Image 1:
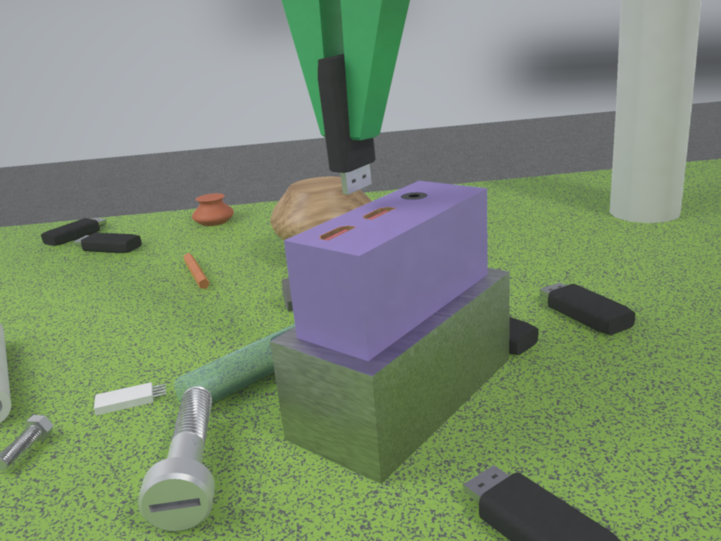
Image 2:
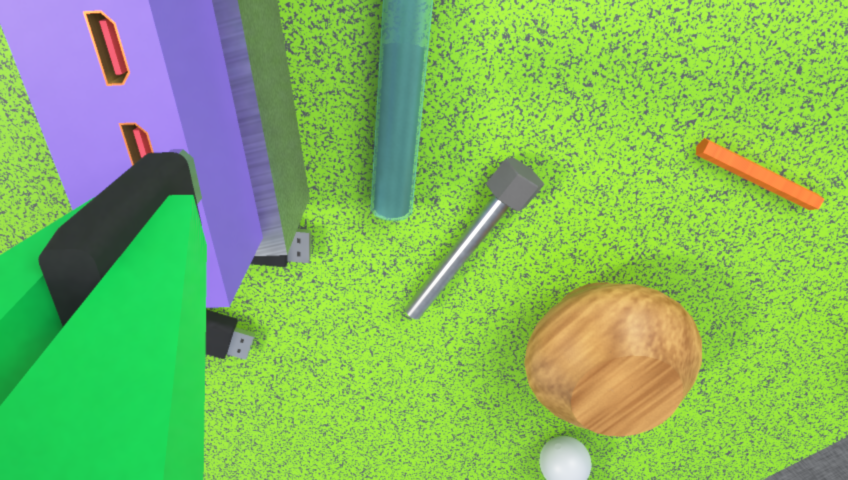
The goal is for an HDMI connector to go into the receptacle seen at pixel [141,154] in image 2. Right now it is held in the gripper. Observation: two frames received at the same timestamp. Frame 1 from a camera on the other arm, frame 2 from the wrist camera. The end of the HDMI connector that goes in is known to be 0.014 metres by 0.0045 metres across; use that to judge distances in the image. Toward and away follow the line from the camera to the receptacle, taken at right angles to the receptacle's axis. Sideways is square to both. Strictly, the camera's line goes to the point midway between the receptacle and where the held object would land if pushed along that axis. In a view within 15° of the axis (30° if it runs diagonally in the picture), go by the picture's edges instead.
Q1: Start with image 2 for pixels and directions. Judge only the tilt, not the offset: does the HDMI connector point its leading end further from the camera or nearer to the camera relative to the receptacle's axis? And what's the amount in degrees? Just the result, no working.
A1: 2° further
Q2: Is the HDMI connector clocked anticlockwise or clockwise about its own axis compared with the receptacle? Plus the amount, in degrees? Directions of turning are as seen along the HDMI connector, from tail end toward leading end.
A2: 1° clockwise
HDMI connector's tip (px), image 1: (355, 189)
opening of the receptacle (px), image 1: (377, 212)
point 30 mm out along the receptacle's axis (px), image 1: (372, 131)
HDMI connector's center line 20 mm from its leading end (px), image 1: (349, 136)
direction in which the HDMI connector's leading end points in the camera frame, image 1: [0.11, 0.91, 0.40]
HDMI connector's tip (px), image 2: (188, 178)
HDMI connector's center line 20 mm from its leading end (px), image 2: (152, 216)
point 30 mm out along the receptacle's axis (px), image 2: (76, 214)
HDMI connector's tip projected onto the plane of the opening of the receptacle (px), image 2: (198, 166)
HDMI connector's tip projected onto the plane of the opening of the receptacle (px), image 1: (357, 206)
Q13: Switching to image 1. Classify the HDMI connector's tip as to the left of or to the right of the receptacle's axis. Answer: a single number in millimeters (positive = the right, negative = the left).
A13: -7.6
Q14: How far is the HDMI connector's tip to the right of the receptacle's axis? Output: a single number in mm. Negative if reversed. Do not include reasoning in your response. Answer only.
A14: -7.6
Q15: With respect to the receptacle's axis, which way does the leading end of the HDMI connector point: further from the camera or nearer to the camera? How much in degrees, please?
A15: 1° further
